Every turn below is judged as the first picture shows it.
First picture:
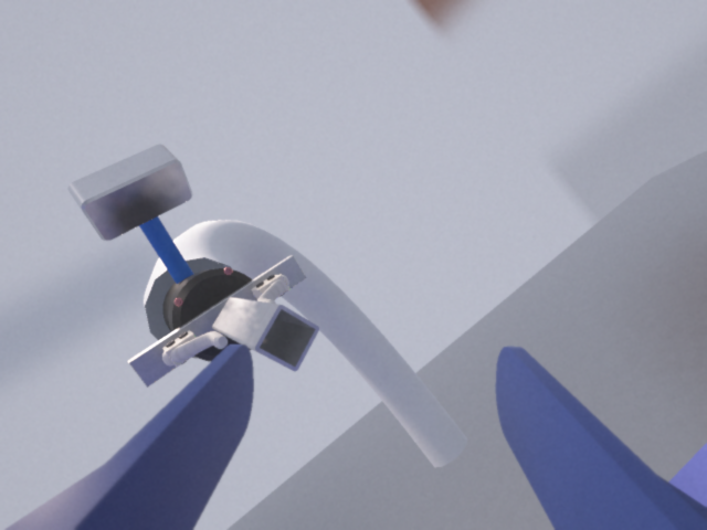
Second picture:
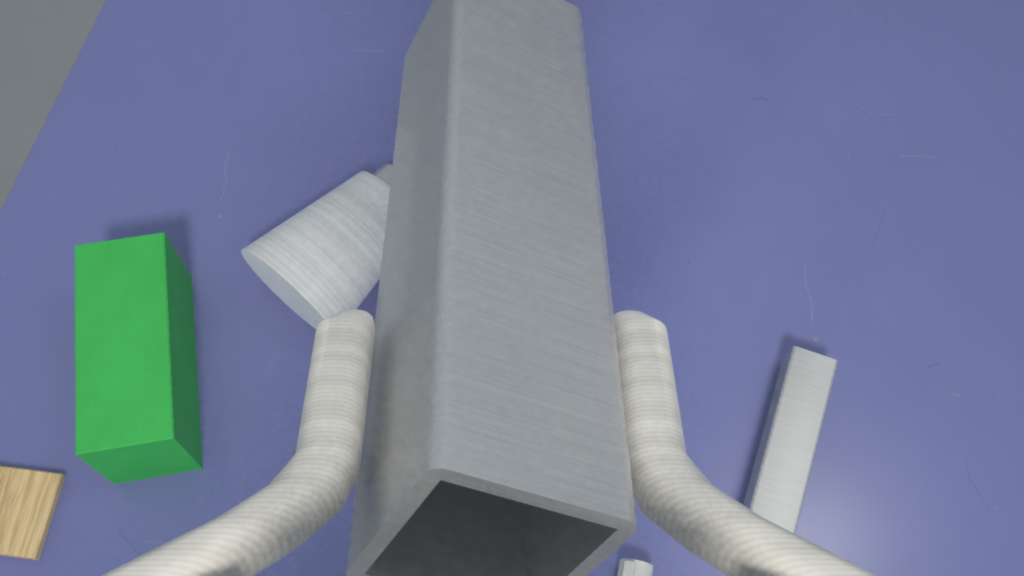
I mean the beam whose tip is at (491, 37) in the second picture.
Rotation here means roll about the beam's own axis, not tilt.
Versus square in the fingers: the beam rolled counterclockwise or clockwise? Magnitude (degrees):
Counterclockwise, 26°
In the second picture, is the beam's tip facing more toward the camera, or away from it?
Away
